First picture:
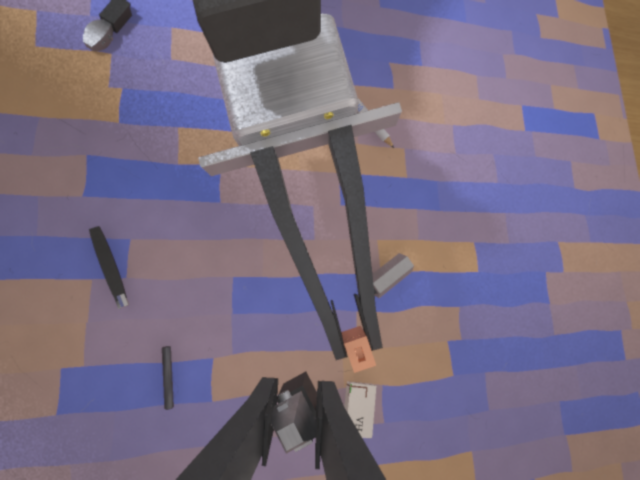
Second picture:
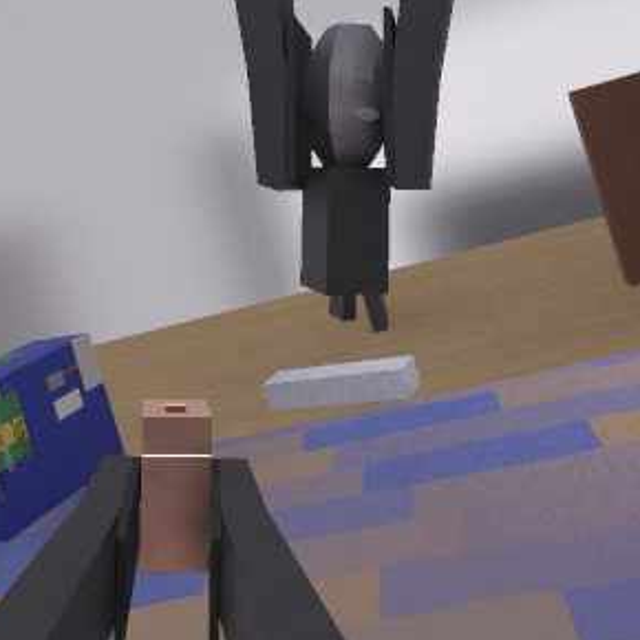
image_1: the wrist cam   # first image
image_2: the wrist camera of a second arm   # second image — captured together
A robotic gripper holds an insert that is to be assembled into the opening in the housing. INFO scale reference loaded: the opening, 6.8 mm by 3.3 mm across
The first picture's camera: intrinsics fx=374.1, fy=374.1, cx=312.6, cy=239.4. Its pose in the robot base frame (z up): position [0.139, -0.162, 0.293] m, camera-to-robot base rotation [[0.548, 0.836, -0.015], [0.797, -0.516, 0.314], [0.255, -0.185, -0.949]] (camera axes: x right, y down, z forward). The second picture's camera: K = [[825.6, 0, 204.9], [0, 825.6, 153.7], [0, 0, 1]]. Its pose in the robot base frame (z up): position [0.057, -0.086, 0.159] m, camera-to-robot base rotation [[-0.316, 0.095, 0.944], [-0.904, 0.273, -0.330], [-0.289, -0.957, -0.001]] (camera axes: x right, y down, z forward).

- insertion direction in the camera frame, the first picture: [0.01, 0.01, 1.00]
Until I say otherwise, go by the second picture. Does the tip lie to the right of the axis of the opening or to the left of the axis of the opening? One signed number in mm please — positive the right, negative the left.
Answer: +28.4
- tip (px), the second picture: (342, 317)
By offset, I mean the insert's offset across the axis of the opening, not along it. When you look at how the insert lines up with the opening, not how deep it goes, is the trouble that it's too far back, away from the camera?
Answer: Yes
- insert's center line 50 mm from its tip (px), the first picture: (290, 435)
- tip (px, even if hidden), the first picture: (302, 387)
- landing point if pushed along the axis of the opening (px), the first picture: (303, 374)
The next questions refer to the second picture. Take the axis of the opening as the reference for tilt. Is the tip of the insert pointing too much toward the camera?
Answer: No
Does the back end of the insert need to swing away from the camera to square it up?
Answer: Yes
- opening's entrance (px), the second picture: (175, 408)
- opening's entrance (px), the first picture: (360, 354)
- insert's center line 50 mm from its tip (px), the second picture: (348, 30)
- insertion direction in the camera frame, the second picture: [-0.02, 0.99, -0.10]
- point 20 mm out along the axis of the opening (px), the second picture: (177, 288)
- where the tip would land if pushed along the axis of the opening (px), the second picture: (342, 407)
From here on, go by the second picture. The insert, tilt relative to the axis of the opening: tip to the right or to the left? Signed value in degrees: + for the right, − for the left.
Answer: -0.8
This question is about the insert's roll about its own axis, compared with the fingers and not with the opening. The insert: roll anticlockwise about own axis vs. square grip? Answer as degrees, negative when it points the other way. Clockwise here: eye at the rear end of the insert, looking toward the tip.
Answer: +31.7
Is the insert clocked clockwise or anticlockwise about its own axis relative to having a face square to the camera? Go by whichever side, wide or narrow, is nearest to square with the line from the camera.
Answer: anticlockwise
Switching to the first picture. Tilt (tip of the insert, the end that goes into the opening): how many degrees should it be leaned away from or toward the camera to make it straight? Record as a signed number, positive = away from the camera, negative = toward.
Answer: -5.1°
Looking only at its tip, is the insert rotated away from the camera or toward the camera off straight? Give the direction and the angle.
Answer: Away from the camera, 5.1°
